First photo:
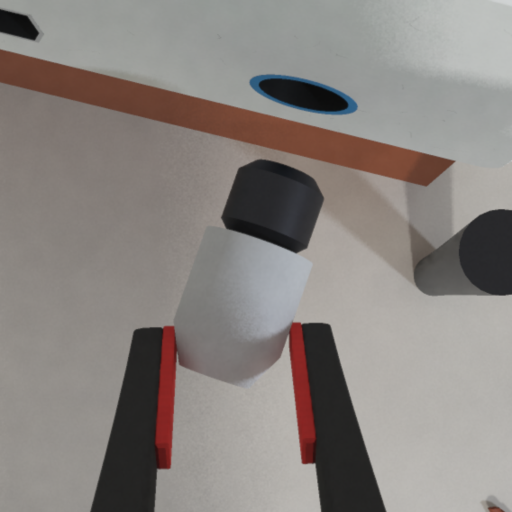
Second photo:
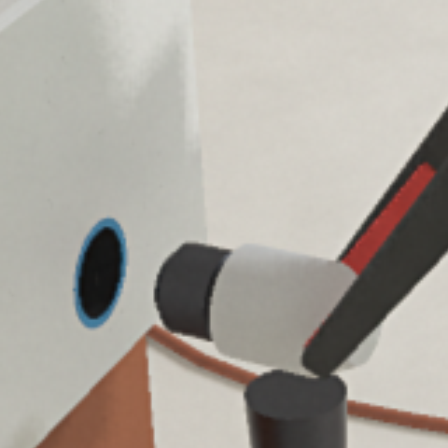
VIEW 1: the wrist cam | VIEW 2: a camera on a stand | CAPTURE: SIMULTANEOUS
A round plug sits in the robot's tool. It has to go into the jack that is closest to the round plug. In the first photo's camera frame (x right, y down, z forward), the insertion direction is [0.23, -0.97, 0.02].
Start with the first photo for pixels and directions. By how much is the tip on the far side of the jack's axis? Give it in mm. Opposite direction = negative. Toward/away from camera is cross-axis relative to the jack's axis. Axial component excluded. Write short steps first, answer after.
The first photo: tip at [285, 171], jack at [303, 95]
The second photo: tip at [171, 284], jack at [100, 273]
Let g be the gap along the axis, d the offset away from the first photo's camera, and s the offset to the right in the first photo
s ≈ 0.1 mm
In the first photo it looks 13.5 mm out along the axis: 0.96 g + 0.27 d = 13.5
In the second photo it looks -0.1 mm across the axis (down is positive): 0.86 d - 0.52 s = -0.1
Solving: g = 14.1 mm, d = -0.1 mm
So: -0.1
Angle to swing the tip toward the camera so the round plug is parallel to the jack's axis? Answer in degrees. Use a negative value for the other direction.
0
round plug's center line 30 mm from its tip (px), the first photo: [229, 331]
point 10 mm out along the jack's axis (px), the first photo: [290, 149]
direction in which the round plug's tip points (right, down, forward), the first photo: [0.33, -0.94, 0.03]
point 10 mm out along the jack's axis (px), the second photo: [151, 281]
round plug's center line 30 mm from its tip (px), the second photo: [321, 318]
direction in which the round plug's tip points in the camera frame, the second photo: [-0.88, -0.14, 0.46]
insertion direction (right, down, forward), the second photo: [-0.92, -0.11, 0.38]
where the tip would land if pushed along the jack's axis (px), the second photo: [100, 272]
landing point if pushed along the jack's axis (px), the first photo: [303, 95]
